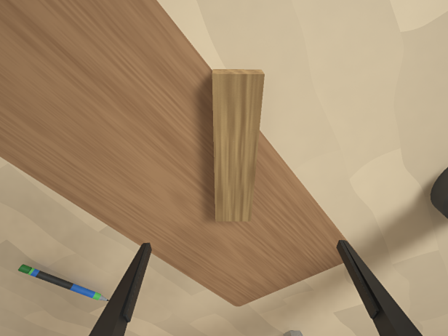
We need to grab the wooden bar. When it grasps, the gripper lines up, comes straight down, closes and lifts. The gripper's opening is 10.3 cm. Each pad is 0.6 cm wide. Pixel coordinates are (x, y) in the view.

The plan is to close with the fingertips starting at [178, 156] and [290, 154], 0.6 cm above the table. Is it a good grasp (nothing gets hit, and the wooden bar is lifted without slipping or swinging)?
Yes.
